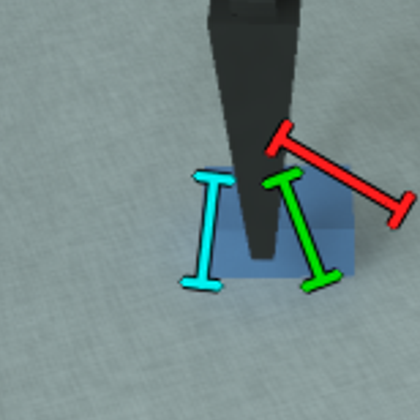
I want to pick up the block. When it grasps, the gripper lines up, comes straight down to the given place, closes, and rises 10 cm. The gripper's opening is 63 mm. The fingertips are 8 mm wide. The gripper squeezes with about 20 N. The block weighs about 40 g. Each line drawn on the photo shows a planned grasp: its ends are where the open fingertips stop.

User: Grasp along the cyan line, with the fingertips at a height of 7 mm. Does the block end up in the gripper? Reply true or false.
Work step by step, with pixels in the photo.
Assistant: Open fingertips: (201, 283) and (214, 178)
Way in: clear.
The fingers overlap it by 14 mm from their tips.
Width at the pads: 38 mm
Once gripped, the pads press on it head-on.
Weight: about 40 g
Center of mass: (278, 221), 26 mm horizontally from the middle of where it's gripped
The pads can hold that.
Answer: true
